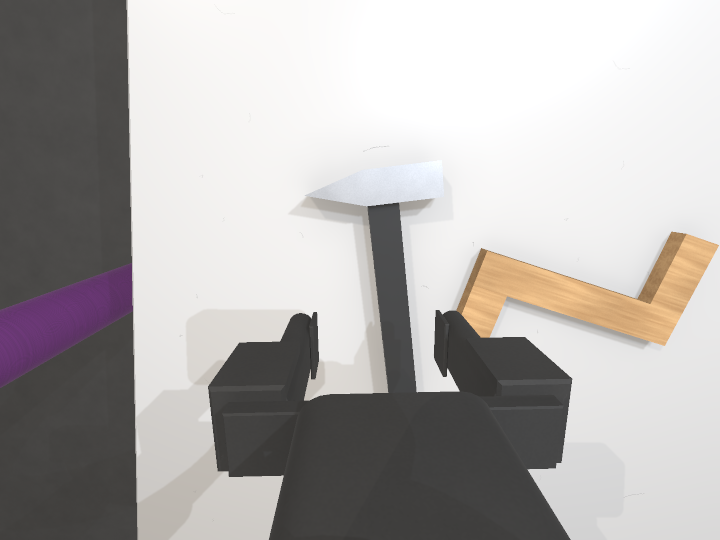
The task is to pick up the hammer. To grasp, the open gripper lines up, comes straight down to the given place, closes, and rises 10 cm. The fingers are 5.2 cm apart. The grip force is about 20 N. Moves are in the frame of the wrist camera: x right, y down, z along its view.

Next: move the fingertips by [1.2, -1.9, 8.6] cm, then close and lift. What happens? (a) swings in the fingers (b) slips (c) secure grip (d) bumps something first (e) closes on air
e
